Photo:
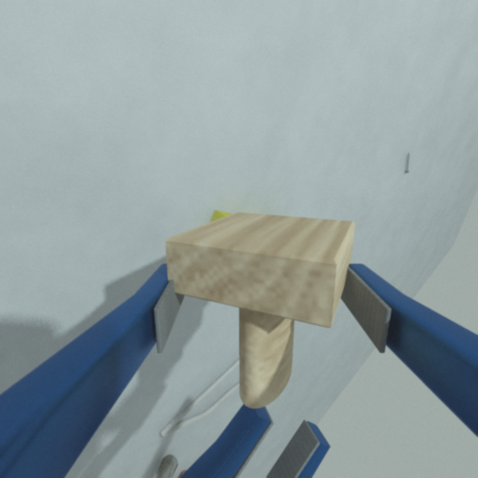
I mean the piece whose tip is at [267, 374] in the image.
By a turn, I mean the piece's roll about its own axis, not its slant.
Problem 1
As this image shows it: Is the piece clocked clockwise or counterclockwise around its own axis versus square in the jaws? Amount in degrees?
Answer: clockwise, 25.3°
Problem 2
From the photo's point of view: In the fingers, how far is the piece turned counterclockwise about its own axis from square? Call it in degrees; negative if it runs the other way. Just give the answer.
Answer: -25.3
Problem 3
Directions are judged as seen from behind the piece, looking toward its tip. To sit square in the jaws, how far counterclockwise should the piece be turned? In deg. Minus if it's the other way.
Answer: +25.3
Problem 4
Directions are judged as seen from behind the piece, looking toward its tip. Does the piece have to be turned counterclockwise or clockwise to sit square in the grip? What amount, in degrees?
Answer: counterclockwise, 25.3°
